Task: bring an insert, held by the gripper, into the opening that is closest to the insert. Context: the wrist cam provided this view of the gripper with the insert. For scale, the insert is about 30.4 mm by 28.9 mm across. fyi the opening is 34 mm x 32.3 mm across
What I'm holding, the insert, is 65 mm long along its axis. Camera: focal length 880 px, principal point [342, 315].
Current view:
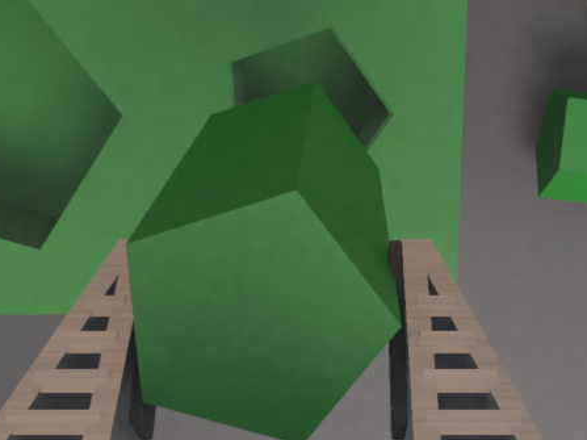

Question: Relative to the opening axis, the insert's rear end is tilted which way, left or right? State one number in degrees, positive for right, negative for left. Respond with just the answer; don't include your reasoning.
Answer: 0
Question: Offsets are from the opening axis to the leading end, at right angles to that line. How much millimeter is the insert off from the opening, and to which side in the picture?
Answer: 1.7 mm to the left
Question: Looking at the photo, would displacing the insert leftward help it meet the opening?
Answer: No
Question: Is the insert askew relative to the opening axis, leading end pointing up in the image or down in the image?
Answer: Up
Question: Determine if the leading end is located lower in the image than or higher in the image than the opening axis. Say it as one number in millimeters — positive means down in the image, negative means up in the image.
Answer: 4.7
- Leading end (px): [288, 168]
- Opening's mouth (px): [304, 114]
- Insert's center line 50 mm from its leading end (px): [265, 273]
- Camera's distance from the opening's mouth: 18.7 cm
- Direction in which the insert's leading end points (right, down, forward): [0.00, -0.41, 0.91]
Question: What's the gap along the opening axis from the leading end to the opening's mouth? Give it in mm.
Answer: Can't tell exactly from nearly end-on: roughly 24 to 44 mm. A side view would help.
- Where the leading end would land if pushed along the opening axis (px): [296, 137]
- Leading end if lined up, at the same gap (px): [296, 141]
